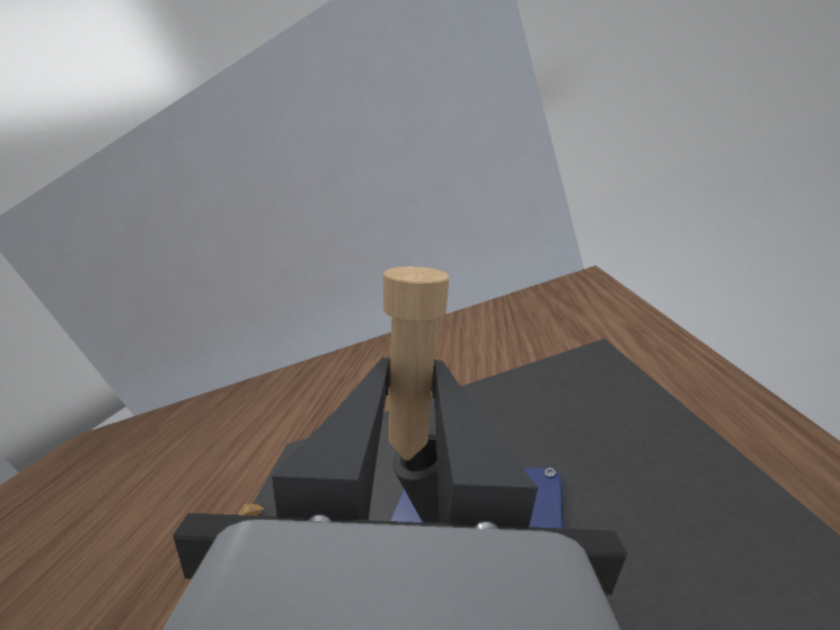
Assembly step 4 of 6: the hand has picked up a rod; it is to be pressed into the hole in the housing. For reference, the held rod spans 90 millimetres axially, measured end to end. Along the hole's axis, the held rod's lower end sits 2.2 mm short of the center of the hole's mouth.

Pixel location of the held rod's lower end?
[407, 456]
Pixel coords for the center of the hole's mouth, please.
[422, 452]
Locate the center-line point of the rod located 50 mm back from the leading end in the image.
[411, 363]
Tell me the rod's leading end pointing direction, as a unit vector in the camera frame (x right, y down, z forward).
[-0.05, 0.94, 0.34]
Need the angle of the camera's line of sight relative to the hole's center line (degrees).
52 deg
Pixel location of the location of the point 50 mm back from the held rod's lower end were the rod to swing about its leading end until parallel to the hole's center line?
[362, 370]
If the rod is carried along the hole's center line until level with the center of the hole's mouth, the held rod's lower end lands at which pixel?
[408, 459]
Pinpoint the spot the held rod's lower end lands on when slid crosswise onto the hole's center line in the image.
[420, 448]
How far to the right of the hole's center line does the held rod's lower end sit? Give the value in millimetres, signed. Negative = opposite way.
-7
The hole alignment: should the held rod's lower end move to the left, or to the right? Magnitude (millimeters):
Right, 7 mm
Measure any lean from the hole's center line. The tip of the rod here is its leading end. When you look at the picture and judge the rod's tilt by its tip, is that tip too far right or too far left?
The tip is too far left.
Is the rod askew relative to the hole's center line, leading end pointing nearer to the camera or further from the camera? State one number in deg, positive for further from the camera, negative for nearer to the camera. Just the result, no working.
10
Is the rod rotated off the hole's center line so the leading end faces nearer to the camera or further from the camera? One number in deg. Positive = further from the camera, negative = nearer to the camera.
10
